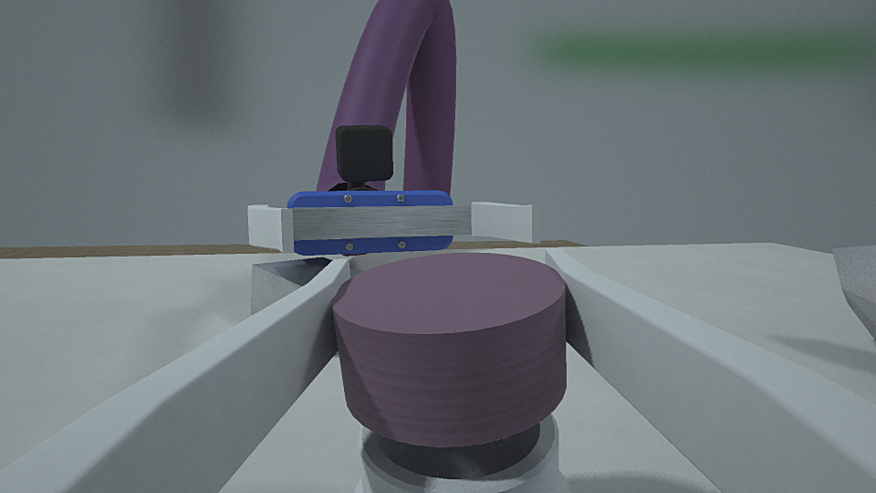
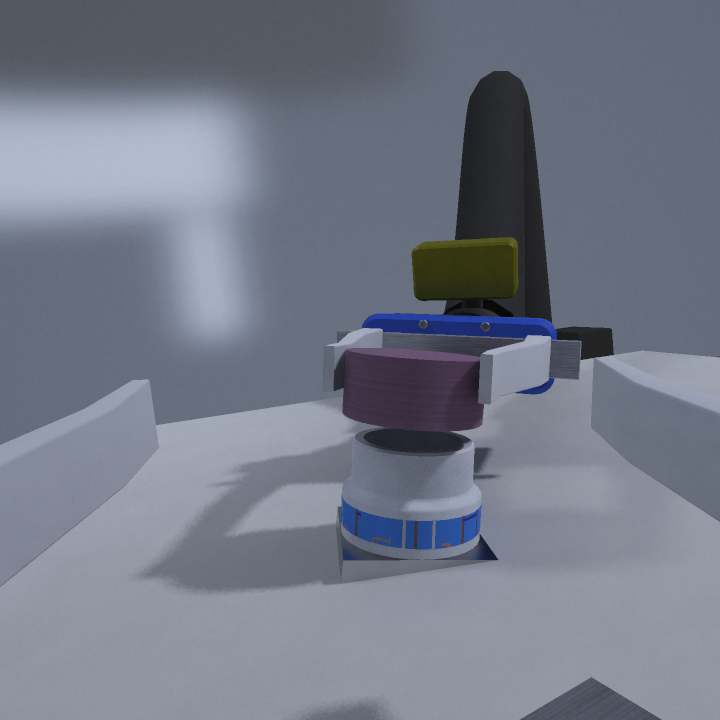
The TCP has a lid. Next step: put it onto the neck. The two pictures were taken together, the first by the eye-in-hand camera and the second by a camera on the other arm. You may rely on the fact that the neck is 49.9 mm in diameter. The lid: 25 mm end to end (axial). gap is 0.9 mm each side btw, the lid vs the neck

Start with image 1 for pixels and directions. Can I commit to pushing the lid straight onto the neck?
Not yet. Shift the lid 5 mm to the near side. Then guide it straight on.
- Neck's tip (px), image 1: (457, 423)
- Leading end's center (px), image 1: (454, 377)
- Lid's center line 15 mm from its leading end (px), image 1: (450, 323)
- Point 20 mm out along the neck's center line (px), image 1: (454, 350)
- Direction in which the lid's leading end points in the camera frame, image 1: [0.08, 0.96, 0.26]
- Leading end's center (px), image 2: (411, 417)
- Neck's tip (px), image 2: (413, 438)
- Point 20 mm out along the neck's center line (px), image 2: (415, 390)
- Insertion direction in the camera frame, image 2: [-0.03, 1.00, 0.09]
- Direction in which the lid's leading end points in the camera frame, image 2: [-0.07, 0.99, 0.08]
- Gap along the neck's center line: 10 mm
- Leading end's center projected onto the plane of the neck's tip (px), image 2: (410, 441)
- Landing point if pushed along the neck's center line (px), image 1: (456, 412)
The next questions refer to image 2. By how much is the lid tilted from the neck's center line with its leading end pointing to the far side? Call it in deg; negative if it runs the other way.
-1
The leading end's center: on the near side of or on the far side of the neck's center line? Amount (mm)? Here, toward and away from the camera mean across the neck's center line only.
5 mm to the near side
